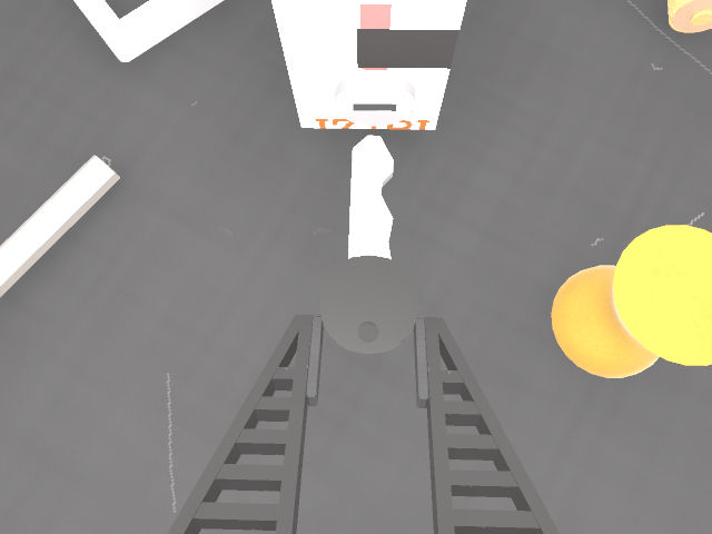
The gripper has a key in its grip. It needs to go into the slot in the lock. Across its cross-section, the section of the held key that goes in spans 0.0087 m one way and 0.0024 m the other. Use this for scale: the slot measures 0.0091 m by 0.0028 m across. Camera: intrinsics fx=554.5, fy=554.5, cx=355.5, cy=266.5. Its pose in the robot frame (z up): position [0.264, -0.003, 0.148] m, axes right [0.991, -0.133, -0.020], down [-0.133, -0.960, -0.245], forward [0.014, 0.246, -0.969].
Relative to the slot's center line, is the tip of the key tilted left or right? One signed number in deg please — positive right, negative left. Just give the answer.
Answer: 0.5

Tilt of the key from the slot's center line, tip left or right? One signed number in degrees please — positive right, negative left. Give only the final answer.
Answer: 0.5

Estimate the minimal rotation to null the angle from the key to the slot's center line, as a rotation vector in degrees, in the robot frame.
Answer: [0, 0, 0]

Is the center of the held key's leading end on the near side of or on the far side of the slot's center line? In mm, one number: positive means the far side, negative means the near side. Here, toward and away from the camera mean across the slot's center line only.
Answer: 0

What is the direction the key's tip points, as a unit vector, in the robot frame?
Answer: [0.17, 0.99, 0.00]

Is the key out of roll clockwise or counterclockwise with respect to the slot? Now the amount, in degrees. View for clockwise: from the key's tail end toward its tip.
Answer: 0.0°

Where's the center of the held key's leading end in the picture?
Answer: [373, 138]

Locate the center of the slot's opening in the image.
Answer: [374, 107]

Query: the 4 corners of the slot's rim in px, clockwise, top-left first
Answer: [353, 103], [396, 104], [395, 111], [353, 110]

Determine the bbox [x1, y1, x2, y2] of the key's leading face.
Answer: [367, 135, 380, 141]

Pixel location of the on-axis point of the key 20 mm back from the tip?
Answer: [371, 229]

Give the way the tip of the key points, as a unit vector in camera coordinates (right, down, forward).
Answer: [0.03, -0.97, 0.25]

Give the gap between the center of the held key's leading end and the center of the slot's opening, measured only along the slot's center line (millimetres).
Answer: 7

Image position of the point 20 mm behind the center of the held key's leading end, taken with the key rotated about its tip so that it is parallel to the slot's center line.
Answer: [372, 229]

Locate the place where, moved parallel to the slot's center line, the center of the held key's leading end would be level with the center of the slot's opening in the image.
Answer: [374, 107]
